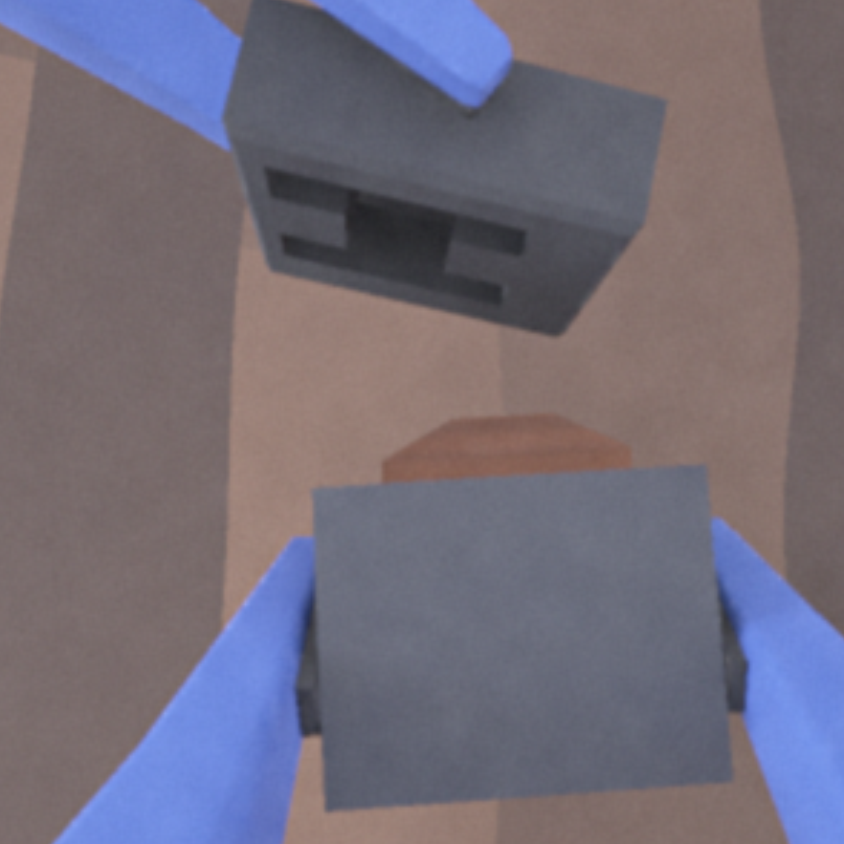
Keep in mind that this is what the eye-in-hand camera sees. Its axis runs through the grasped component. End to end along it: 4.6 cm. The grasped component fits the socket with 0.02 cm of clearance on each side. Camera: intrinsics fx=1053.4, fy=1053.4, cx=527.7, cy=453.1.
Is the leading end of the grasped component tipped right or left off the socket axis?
left
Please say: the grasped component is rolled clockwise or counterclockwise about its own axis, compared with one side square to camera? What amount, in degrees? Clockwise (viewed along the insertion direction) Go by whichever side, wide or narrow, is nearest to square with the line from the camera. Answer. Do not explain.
clockwise, 1°
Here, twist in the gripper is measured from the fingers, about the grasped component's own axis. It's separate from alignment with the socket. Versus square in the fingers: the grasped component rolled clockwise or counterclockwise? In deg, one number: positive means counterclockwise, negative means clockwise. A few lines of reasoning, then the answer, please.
Across its leading end, its midline runs from (454, 426) to (550, 420)
Square in the fingers, that would run from (454, 426) to (550, 421)
So it's rolled about 1° counterclockwise
Answer: 1
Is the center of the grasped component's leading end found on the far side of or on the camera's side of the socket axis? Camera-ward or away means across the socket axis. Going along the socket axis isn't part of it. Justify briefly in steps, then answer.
Leading end at (502, 423), socket at (396, 244)
Gap along the axis ≈ 18.2 mm
Pushed straight in, it lands at (526, 302)
Its miss has a component of 27.4 px away from the camera
Scale that way ≈ 2.28 px/mm
Offset = 27.4 / 2.28 = 12.0 mm
Answer: far side
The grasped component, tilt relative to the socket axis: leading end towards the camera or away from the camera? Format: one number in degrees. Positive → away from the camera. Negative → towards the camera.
-1
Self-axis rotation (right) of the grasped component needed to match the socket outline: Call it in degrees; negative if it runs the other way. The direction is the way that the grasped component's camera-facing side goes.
6
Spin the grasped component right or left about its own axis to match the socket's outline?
right
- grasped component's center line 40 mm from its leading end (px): (519, 710)
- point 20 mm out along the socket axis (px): (363, 389)
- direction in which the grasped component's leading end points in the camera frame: [-0.06, -0.99, 0.12]
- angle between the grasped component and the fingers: 60°
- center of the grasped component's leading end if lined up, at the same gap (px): (366, 376)
